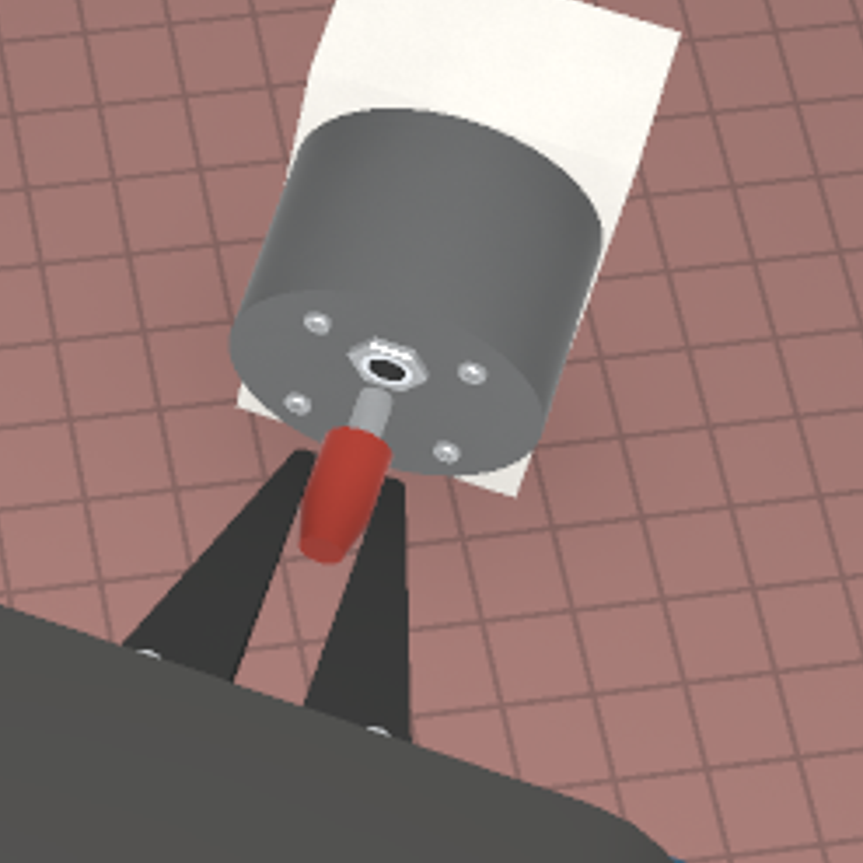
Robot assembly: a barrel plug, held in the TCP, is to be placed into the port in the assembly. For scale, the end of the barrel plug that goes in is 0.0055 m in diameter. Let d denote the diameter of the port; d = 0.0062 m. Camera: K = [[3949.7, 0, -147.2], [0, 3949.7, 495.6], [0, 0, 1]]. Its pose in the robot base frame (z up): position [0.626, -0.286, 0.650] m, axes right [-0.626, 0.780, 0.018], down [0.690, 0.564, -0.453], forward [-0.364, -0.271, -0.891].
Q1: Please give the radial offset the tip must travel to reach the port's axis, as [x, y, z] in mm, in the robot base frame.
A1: [0.0, 0.1, 0.8]
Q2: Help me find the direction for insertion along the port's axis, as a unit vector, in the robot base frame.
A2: [-0.95, -0.32, 0.00]
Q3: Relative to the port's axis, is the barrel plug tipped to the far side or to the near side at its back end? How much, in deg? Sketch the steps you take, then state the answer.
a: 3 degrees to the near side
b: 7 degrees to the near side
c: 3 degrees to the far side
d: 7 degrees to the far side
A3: If it were straight, the barrel plug would be seen about 60° from end-on
It's seen about 57° from end-on
Its back end leans 60 - 57 = 3° to the near side, so its tip points to the far side
So: a
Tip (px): (378, 393)
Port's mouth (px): (386, 369)
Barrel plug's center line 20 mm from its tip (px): (341, 493)
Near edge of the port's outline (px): (389, 360)
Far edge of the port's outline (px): (383, 379)
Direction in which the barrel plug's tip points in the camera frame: [0.35, -0.80, 0.48]
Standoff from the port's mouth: 4.1 mm
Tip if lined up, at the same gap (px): (379, 391)
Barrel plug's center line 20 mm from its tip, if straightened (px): (341, 497)
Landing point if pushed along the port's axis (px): (385, 372)
